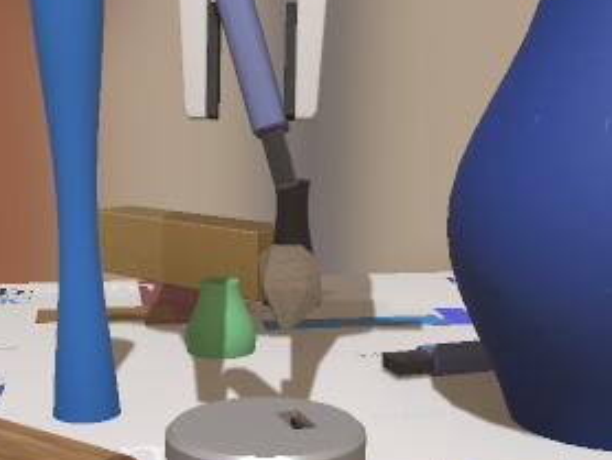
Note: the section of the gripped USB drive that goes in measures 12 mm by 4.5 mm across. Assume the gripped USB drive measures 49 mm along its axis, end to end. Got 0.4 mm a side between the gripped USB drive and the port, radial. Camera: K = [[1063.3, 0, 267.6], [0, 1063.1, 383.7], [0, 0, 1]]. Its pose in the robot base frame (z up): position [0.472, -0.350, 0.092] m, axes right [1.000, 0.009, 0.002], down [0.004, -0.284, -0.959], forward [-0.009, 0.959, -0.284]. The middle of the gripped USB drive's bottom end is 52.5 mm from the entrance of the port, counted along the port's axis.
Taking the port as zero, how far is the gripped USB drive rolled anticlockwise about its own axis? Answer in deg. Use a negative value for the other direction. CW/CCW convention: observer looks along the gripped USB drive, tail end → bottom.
-22.9
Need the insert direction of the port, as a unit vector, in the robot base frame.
[0.00, 0.00, -1.00]
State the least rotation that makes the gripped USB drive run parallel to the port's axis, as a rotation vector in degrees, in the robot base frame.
[12, 16, 0]
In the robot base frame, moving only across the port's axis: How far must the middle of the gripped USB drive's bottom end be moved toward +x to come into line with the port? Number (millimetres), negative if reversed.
2.4
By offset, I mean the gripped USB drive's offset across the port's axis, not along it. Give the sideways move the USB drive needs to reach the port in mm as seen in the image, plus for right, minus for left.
+2.5 mm
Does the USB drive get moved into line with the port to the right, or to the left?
right
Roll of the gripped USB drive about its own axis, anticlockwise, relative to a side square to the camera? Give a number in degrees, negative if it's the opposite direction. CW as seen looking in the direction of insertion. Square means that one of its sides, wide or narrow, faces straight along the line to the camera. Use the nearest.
-4.1
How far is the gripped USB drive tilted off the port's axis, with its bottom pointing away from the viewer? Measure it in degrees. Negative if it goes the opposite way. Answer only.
-12.6
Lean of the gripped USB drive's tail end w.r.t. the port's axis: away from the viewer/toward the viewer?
away
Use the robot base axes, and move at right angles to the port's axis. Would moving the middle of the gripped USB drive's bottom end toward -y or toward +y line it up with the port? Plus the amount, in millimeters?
-y, 7.3 mm
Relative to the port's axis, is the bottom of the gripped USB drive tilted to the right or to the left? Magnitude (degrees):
right, 16.2 degrees
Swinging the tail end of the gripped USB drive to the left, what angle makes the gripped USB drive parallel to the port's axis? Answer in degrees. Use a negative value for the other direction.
-16.2
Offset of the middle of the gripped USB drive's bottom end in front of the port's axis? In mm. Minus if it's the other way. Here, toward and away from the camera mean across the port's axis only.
-7.2
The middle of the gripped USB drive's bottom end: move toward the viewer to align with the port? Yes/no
yes
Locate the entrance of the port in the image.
x=296, y=419
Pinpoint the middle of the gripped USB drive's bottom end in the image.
x=286, y=185
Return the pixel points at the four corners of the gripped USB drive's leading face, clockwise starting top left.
x=274, y=185, x=294, y=179, x=298, y=184, x=280, y=190
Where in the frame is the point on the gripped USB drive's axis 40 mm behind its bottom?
x=237, y=8
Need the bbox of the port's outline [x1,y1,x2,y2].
[276, 410, 316, 429]
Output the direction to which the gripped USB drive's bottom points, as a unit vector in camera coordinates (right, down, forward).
[0.27, 0.96, 0.06]
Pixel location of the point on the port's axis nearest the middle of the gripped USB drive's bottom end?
x=298, y=188
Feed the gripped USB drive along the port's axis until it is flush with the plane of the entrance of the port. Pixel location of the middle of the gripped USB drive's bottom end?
x=285, y=410
